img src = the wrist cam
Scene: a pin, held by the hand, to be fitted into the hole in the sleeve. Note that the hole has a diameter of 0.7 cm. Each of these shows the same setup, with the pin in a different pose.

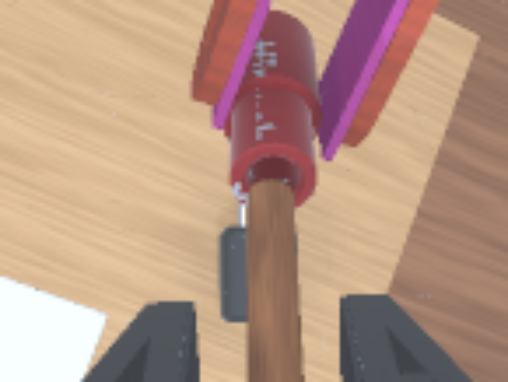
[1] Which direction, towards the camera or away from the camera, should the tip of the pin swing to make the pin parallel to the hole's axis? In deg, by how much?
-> 0.0 degrees
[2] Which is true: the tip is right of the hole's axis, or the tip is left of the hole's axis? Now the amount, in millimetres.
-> Left, 0.4 mm
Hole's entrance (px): (273, 181)
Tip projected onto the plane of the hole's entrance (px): (270, 181)
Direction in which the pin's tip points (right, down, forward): [0.00, -0.63, 0.78]
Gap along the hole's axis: 2.9 mm

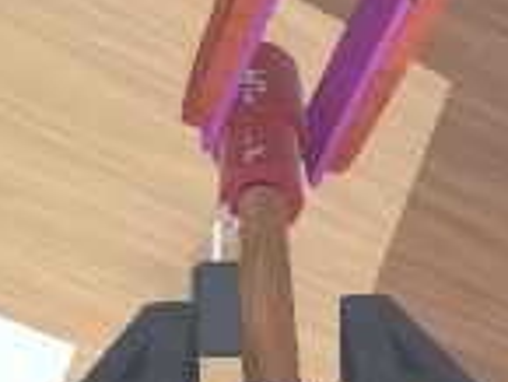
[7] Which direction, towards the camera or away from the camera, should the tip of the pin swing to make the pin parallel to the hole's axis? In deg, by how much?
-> Away, 0.9 degrees
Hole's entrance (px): (261, 203)
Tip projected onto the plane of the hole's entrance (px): (260, 185)
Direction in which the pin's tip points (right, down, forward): [-0.02, -0.61, 0.80]
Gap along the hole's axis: 3.6 mm

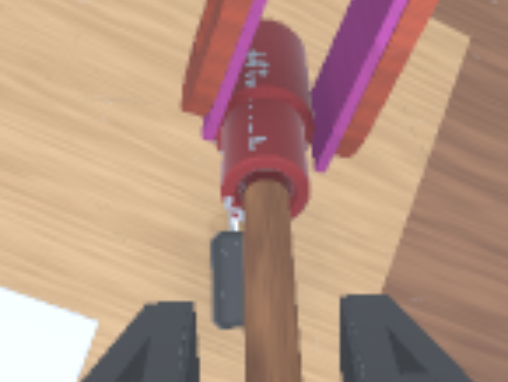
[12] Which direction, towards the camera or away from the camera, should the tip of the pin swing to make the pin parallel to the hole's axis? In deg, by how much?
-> 0.0 degrees
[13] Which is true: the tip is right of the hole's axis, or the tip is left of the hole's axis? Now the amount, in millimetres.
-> 0.0 mm
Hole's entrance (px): (265, 194)
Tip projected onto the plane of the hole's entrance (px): (265, 194)
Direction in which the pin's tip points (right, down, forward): [-0.01, -0.63, 0.78]
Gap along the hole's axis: 0.1 mm
